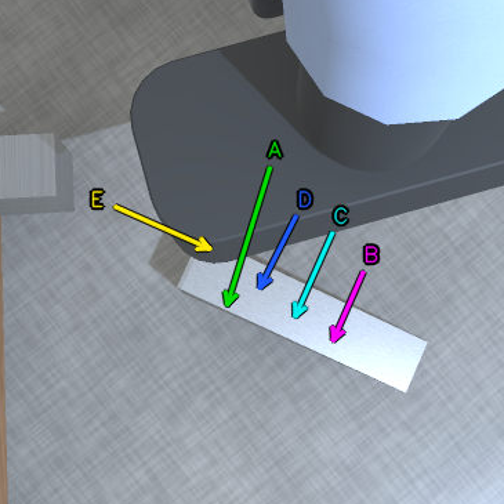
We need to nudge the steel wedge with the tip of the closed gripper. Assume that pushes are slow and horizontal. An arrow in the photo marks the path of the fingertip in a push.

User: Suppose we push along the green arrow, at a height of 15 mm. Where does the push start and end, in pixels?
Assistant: From (269, 168) to (227, 304)

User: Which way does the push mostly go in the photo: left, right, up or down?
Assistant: down

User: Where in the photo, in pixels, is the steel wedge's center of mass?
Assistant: (276, 303)

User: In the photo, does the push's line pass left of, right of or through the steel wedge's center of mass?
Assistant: Left of it

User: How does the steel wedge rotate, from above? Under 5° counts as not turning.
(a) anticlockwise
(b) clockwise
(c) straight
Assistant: a
